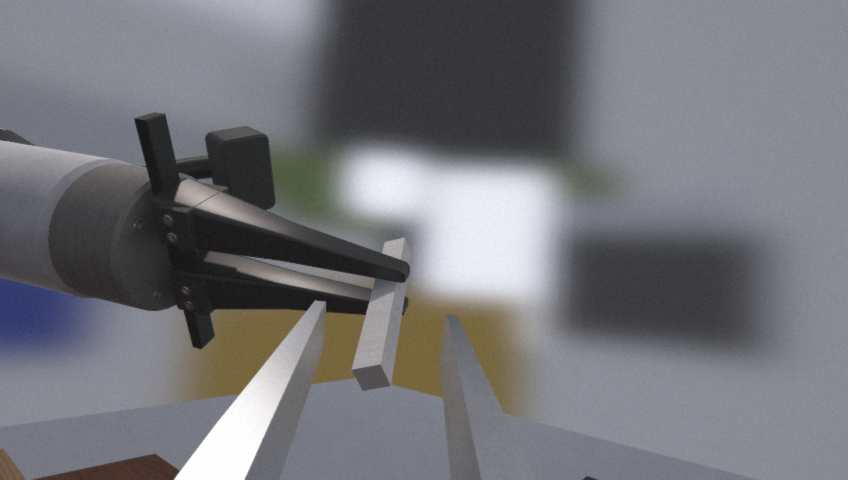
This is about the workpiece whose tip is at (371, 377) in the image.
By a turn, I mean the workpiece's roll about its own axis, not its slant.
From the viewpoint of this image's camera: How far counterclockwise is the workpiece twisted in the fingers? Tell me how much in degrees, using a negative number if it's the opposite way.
20

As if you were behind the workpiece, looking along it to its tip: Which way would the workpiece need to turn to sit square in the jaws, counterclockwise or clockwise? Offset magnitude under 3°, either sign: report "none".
counterclockwise
